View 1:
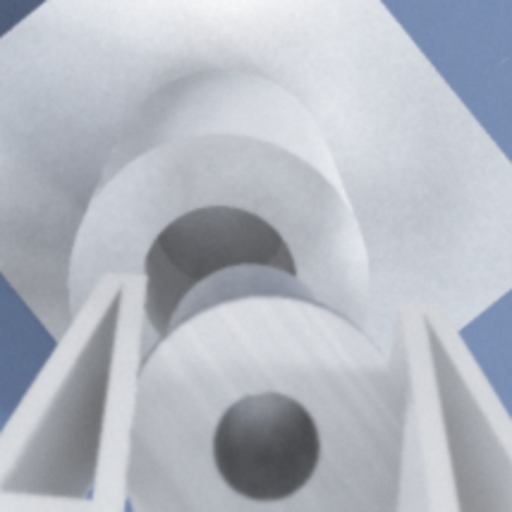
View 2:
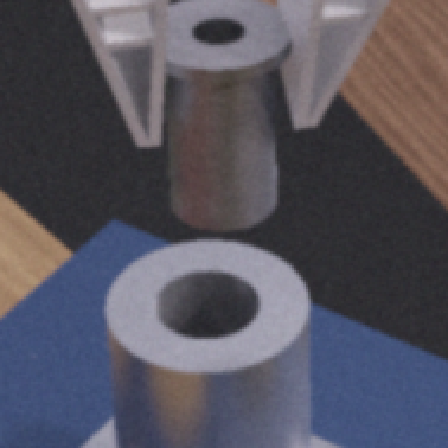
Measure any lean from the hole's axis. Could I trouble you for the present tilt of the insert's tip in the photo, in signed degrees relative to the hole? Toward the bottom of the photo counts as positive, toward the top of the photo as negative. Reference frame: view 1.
+4°
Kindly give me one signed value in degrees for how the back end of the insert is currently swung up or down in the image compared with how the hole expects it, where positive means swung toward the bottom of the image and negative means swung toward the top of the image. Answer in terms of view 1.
-4°
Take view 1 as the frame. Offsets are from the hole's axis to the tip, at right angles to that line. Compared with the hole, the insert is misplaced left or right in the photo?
Right
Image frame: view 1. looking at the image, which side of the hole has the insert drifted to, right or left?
right
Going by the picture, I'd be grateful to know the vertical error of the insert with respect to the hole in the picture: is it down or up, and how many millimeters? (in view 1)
Down, 1 mm
